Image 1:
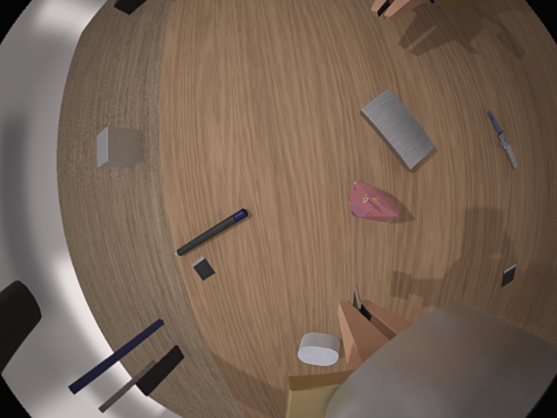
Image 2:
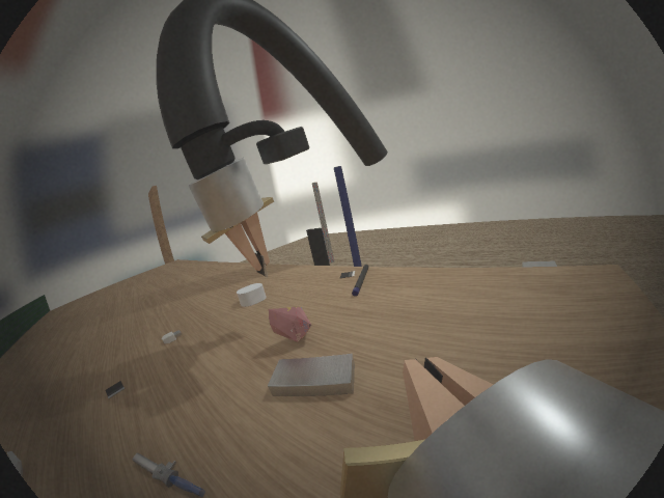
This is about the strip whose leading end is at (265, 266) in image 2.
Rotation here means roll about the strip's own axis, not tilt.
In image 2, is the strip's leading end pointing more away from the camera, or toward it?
toward
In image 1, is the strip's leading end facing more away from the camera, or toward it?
toward
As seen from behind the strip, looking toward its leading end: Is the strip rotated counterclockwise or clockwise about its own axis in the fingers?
counterclockwise
